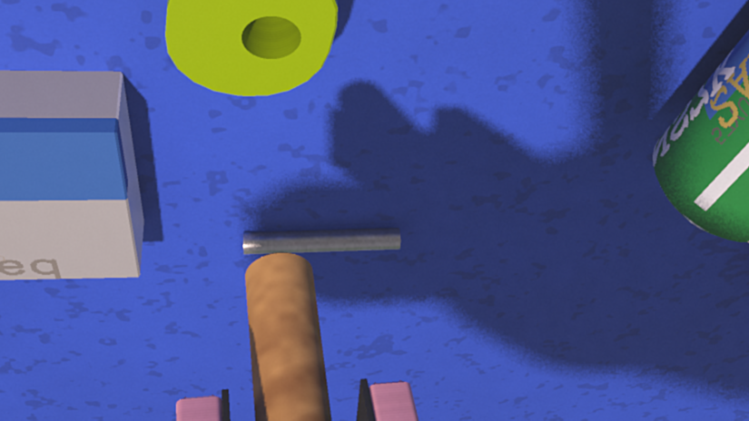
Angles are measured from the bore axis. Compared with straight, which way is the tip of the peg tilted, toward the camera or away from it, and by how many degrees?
Away from the camera, 5.3°

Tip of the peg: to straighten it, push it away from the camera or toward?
Toward

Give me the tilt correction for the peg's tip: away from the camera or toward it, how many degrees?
Toward the camera, 5.3°

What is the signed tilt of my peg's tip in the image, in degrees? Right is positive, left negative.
-3.0°

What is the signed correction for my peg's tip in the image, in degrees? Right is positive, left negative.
3.0°

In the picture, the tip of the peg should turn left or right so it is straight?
right
